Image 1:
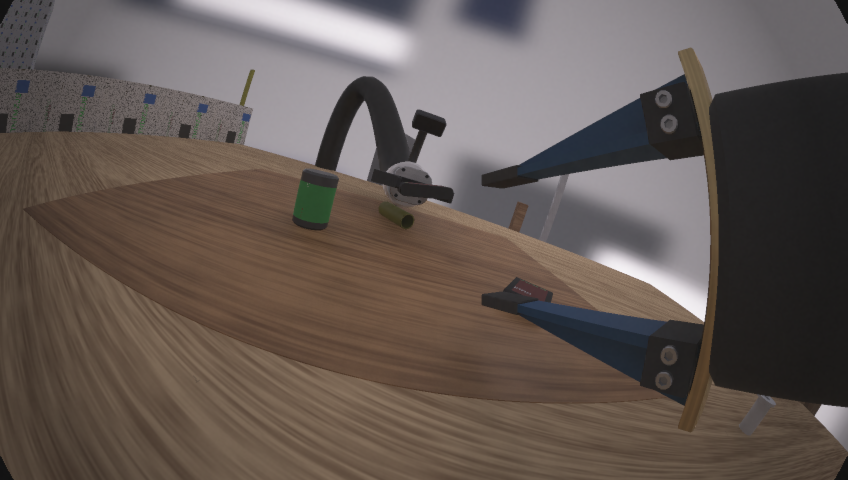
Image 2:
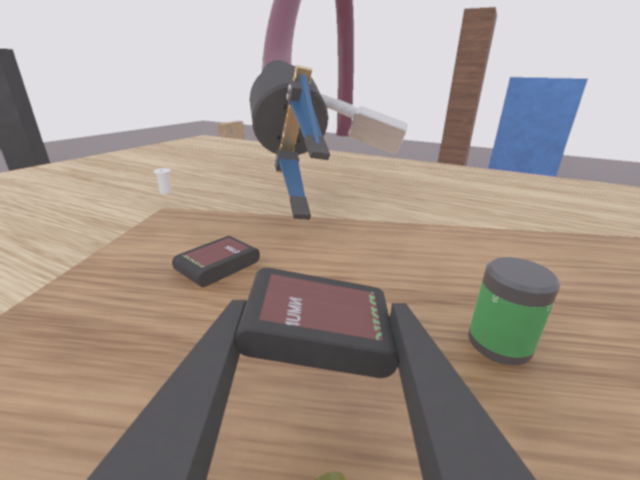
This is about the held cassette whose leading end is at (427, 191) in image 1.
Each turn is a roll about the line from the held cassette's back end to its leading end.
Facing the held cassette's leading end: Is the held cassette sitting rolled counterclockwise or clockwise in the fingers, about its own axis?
counterclockwise
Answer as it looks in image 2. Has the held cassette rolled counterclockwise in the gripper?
no
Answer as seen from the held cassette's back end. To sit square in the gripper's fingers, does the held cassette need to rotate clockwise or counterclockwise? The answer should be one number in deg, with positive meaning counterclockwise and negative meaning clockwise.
11
